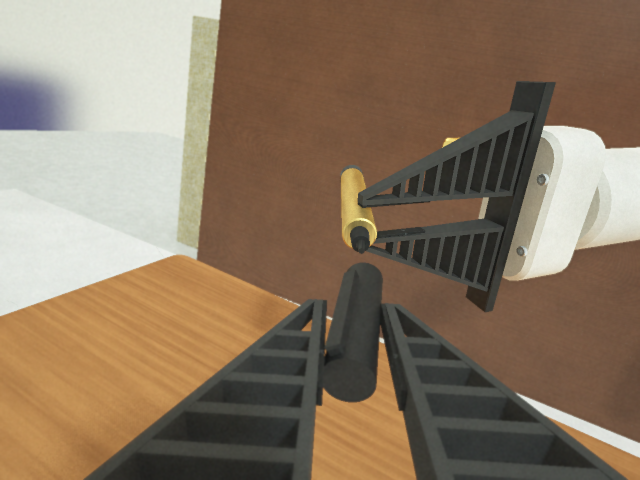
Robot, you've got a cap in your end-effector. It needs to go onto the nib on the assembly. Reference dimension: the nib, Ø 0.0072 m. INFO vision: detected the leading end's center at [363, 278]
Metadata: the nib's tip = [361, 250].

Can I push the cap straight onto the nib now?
Not yet. Tilt the cap's back end 8° right, pivoting on its leading end. Move the cap 2.0 mm to the near side. Then guide it straight on.

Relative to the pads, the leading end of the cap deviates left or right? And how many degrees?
8° right

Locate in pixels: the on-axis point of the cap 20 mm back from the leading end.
[357, 317]

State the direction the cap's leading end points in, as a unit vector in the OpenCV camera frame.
[0.18, -0.40, 0.90]

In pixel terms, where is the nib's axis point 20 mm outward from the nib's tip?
[365, 280]

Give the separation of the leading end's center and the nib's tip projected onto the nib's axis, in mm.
15.2

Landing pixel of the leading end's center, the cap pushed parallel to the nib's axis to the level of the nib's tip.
[361, 256]
